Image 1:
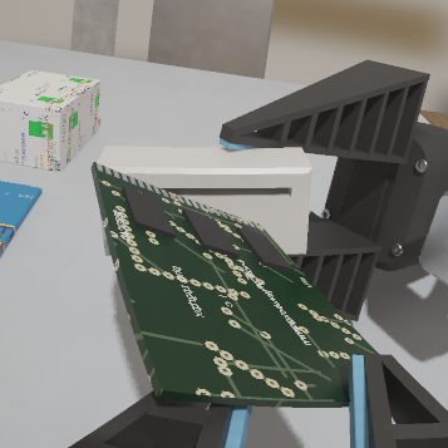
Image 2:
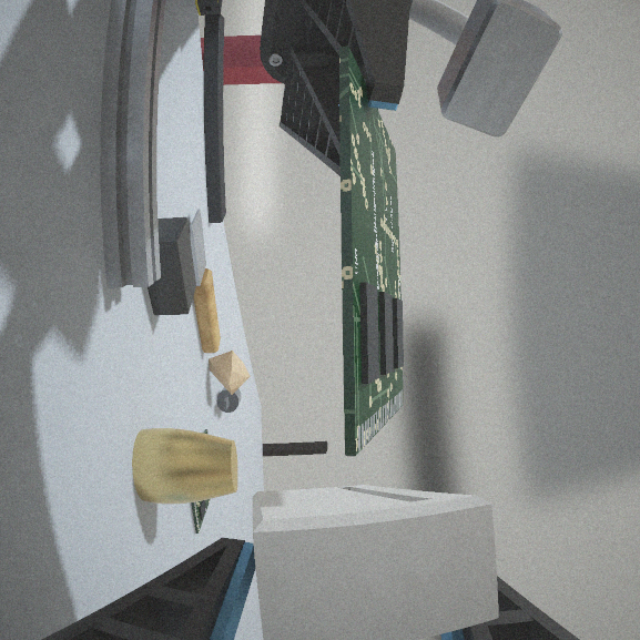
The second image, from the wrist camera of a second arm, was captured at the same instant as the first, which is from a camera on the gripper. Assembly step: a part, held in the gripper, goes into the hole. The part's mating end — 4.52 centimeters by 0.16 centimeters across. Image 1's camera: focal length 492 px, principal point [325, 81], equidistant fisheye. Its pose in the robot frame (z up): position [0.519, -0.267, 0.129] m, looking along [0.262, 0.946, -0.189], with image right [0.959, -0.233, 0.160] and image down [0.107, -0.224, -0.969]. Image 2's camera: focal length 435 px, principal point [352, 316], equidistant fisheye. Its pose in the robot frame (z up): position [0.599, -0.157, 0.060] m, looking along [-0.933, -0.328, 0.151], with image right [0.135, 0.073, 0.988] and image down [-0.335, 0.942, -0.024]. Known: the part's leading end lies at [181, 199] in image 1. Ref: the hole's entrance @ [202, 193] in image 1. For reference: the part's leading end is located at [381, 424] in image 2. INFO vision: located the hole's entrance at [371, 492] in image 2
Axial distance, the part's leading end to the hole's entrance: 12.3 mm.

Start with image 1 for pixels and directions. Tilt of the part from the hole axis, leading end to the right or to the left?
left
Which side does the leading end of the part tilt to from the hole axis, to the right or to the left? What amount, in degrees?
left, 17°
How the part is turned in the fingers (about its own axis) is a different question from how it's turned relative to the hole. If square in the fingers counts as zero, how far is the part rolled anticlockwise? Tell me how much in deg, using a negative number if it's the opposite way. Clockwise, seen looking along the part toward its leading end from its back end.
-29
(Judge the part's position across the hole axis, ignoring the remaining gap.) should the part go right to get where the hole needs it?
yes
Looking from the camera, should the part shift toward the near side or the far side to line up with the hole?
Far side
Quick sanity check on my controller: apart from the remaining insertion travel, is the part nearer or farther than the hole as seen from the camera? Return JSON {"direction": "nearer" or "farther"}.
{"direction": "nearer"}
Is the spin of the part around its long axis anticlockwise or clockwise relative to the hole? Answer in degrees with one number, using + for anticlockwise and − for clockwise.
-29
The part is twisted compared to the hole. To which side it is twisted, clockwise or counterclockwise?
Clockwise
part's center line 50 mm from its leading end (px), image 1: [271, 341]
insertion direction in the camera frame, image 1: [-0.23, -0.23, 0.95]
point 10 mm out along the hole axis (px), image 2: [367, 436]
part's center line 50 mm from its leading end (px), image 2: [375, 168]
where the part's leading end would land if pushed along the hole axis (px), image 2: [387, 488]
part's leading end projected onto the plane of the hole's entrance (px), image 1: [183, 177]
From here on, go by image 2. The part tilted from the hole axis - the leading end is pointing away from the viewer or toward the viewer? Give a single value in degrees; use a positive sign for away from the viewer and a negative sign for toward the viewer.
16
